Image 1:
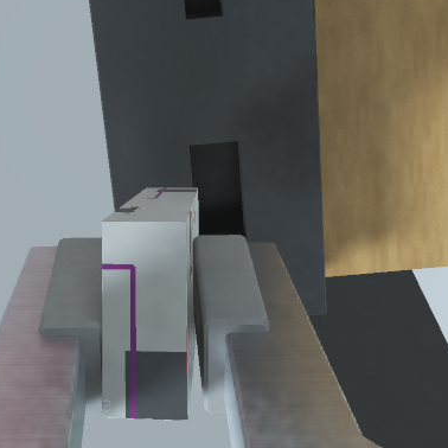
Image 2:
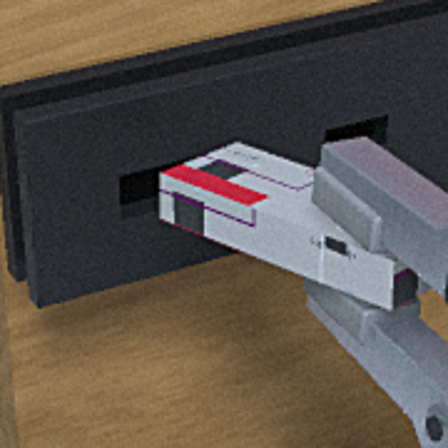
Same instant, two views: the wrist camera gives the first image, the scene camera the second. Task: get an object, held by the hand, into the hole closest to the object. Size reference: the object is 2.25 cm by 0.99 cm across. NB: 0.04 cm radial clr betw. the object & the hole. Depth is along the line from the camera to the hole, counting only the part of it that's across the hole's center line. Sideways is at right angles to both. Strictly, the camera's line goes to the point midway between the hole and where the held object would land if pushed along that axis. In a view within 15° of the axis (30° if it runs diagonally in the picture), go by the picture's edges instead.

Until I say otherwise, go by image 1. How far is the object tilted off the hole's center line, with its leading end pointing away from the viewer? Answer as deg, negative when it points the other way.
20
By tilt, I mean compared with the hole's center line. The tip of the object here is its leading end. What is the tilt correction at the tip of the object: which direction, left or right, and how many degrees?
Left, 2°
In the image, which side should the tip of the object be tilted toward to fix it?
Left
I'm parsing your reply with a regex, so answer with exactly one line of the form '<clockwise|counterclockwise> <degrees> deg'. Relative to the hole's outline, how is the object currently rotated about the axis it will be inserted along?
clockwise 4 deg
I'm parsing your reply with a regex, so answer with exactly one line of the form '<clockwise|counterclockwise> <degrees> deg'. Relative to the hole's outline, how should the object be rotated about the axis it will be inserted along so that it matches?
counterclockwise 4 deg
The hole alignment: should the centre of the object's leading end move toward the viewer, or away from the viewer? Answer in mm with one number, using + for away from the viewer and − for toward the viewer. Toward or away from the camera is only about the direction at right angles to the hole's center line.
-1
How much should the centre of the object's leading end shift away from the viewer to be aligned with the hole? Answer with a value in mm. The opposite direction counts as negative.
-1
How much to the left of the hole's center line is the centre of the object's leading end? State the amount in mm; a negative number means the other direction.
11
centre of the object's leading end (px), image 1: x=172, y=246
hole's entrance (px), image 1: x=218, y=194
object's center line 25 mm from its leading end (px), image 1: x=163, y=269
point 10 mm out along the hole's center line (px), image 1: x=223, y=214
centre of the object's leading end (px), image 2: x=199, y=180
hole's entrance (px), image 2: x=169, y=185
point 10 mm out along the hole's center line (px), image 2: x=190, y=205
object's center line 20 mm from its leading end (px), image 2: x=273, y=207
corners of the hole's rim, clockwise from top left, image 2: x=118, y=175, x=217, y=150, x=218, y=194, x=120, y=220
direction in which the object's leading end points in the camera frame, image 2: [-0.75, -0.32, 0.58]
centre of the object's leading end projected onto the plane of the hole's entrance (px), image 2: x=160, y=142
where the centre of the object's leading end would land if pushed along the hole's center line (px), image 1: x=169, y=206
